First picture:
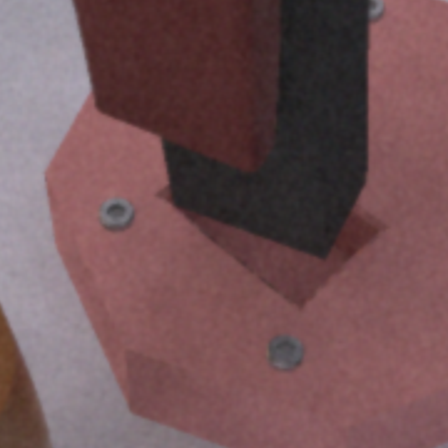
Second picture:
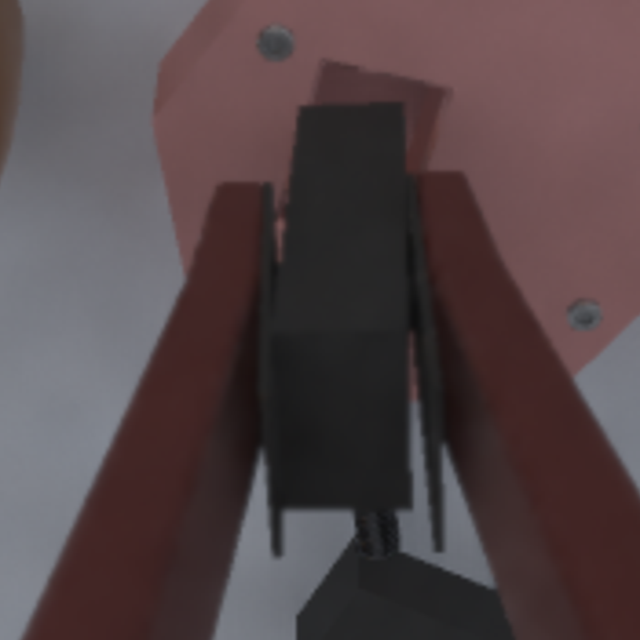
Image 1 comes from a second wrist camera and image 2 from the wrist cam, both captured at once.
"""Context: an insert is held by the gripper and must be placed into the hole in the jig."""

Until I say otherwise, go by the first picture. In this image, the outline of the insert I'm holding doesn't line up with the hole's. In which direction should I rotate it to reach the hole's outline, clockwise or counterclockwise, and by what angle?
Clockwise, 17°.
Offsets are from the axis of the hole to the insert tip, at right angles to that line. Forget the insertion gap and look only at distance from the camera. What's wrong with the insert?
Too close to the camera.
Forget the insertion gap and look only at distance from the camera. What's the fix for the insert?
Move it away from the camera.
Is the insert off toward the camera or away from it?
toward
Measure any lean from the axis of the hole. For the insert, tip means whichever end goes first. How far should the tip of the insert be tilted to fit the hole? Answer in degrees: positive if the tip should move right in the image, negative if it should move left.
-5°
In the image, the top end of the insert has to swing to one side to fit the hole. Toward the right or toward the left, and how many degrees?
Toward the right, 5°
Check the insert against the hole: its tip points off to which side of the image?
Right
